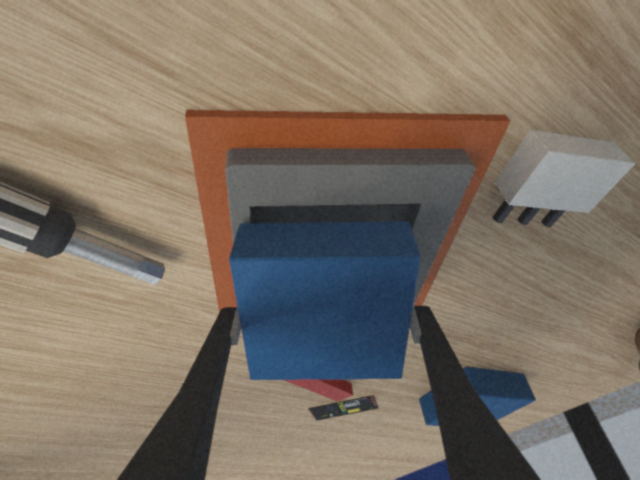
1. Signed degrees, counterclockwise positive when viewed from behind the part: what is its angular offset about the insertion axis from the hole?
+5.0
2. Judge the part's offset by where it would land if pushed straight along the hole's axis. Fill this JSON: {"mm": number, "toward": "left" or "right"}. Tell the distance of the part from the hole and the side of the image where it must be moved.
{"mm": 3, "toward": "right"}
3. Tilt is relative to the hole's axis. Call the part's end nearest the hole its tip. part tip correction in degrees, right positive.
-5.0
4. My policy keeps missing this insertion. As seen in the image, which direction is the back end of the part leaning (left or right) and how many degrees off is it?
Left, 5.0 degrees
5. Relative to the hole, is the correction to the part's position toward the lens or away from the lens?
Toward the lens
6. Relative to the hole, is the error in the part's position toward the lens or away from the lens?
Away from the lens
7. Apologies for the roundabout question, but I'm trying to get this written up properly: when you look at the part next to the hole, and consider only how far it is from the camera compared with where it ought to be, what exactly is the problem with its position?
It's too far from the camera
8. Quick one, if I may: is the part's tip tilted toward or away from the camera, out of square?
Away
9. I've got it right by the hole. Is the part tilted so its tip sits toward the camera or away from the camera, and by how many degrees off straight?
Tip away from the camera, 14.5°
